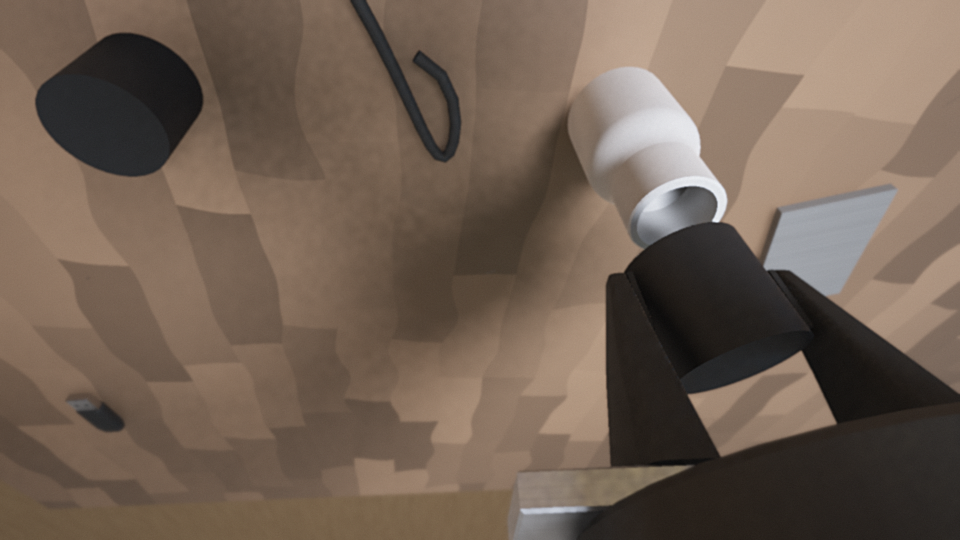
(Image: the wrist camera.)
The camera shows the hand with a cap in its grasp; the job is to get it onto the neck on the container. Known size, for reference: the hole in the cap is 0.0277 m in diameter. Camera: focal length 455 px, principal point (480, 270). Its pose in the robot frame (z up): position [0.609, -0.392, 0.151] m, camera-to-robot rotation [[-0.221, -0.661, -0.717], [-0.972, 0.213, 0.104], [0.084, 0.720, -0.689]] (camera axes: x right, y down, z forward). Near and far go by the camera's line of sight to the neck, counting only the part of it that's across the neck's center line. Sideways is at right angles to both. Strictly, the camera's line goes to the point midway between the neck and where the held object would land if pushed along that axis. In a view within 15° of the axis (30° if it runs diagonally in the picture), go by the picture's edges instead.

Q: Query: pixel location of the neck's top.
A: (676, 218)
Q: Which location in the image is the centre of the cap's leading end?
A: (677, 261)
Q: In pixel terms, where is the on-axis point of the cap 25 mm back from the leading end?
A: (730, 348)
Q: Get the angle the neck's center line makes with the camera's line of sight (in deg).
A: 48°
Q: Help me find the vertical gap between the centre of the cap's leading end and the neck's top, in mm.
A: 15 mm
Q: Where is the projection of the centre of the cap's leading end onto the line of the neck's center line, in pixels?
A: (699, 256)
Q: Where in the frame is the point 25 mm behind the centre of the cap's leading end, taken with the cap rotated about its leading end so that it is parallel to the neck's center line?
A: (721, 342)
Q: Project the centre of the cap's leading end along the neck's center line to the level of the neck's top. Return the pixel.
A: (656, 223)
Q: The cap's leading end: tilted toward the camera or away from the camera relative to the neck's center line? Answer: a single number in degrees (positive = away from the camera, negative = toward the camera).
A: -12
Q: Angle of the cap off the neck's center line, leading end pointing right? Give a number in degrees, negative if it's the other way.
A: -2
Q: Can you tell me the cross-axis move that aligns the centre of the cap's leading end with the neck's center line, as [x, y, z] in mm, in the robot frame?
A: [0.2, -5.6, 0.0]
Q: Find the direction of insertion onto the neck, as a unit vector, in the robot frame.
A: [0.00, 0.00, -1.00]
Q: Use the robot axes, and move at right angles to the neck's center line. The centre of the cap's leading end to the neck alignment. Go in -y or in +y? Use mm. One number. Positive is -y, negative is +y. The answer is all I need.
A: +6
